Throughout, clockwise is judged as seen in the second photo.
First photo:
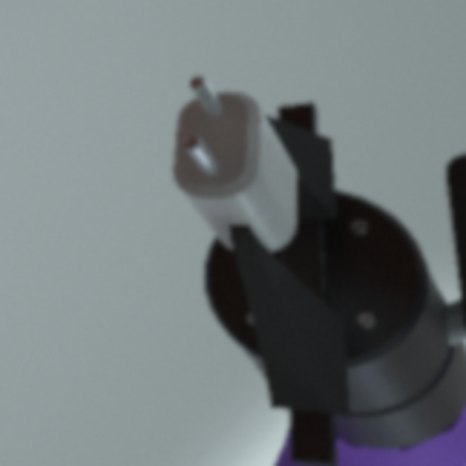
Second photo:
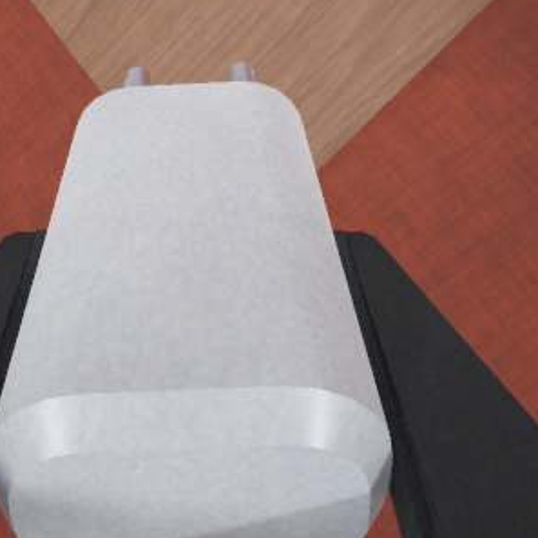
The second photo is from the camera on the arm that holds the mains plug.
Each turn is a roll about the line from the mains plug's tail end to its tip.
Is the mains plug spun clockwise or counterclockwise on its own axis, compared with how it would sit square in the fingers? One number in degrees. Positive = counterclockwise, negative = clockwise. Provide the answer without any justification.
+3

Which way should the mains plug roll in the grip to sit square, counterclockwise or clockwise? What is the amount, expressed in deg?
3 degrees clockwise

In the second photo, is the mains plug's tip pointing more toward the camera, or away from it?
Away
